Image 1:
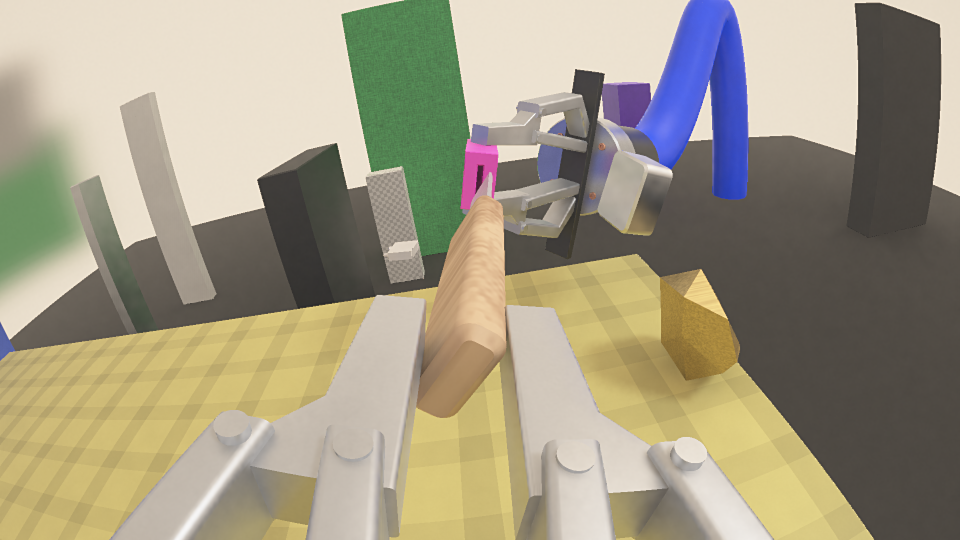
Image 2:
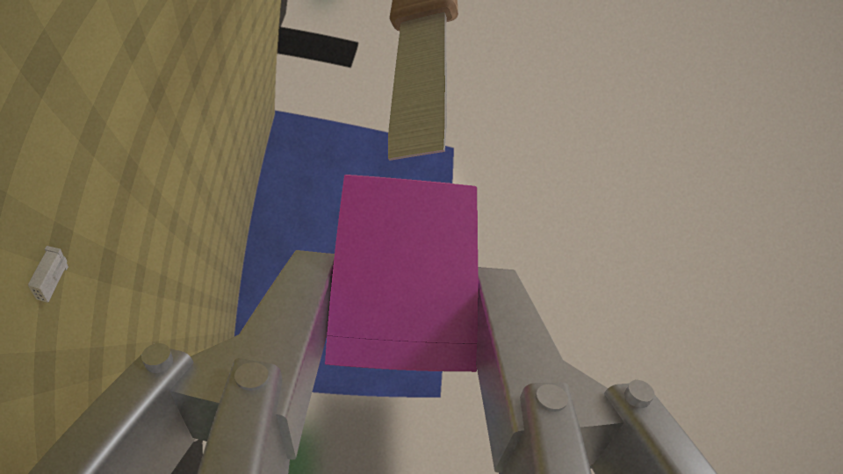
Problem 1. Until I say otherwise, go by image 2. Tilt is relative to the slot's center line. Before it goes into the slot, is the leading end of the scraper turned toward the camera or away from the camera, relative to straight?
toward

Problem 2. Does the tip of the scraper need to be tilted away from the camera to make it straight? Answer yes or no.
yes

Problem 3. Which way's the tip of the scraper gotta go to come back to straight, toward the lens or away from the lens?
Away

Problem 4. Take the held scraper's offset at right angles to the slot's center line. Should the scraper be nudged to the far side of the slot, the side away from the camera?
Yes

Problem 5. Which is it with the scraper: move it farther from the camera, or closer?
Move it farther from the camera, 1 mm.

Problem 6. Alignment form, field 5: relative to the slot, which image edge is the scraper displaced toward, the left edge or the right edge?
Right edge

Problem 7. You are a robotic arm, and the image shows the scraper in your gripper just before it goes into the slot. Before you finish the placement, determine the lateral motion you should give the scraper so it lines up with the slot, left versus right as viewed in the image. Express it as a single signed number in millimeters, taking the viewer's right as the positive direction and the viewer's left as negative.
-1 mm

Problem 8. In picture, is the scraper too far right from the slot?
Yes
